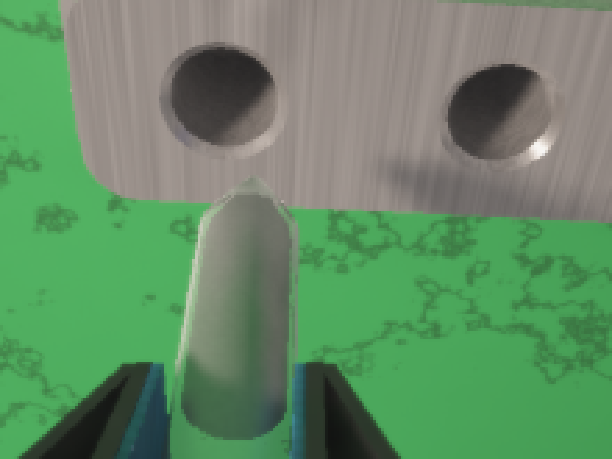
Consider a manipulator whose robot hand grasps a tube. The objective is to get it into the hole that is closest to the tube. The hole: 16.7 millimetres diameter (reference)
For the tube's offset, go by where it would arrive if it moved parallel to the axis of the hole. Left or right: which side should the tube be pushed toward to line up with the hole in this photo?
left
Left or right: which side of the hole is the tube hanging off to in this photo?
right
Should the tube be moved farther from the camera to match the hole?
No
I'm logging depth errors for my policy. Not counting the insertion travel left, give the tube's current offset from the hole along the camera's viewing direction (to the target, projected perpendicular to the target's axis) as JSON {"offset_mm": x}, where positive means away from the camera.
{"offset_mm": 1.7}
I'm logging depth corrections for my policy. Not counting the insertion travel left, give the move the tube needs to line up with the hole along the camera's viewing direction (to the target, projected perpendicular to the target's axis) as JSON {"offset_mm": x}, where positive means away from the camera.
{"offset_mm": -1.7}
